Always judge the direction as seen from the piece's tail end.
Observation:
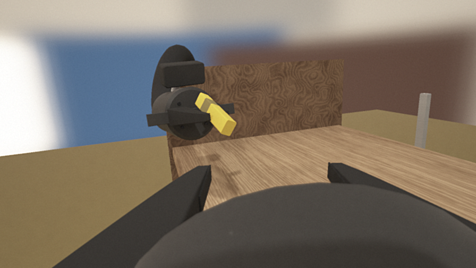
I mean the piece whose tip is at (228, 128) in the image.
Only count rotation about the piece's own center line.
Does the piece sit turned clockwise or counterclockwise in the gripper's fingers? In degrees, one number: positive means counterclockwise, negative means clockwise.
26
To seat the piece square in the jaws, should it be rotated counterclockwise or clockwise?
Clockwise
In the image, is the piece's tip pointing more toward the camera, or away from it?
Toward
